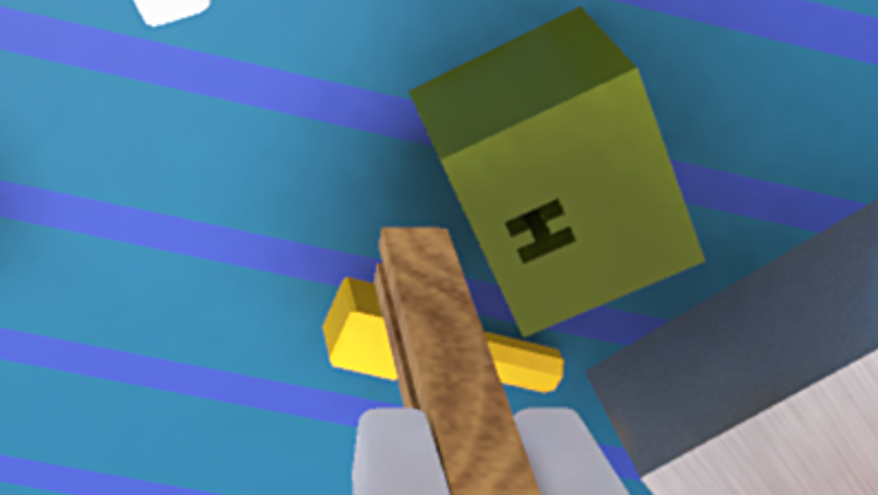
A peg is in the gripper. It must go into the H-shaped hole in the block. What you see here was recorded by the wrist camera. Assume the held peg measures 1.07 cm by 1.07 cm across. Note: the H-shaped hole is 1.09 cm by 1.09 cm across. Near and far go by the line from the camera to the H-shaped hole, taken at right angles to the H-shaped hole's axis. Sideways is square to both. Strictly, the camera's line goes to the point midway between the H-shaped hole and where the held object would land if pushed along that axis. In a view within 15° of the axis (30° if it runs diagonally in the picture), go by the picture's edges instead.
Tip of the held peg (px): [409, 254]
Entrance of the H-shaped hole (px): [540, 231]
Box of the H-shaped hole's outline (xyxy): [504, 200, 576, 261]
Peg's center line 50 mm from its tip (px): [467, 451]
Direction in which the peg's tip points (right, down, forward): [0.03, -0.56, 0.83]
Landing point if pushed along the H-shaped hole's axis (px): [379, 171]
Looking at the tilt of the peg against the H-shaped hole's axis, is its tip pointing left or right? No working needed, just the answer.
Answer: Right
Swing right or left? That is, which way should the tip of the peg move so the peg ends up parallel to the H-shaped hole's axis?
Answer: Left
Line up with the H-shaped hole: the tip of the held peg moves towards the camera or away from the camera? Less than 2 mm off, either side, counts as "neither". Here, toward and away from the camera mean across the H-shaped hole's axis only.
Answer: Away
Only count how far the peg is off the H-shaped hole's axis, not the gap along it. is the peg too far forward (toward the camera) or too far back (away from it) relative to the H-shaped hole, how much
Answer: too far forward, 28 mm
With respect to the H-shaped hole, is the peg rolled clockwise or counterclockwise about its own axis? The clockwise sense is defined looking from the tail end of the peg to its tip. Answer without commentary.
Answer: Clockwise
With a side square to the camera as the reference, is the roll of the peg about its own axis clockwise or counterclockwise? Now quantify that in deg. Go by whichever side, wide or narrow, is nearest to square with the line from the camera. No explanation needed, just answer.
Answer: Clockwise, 21 deg
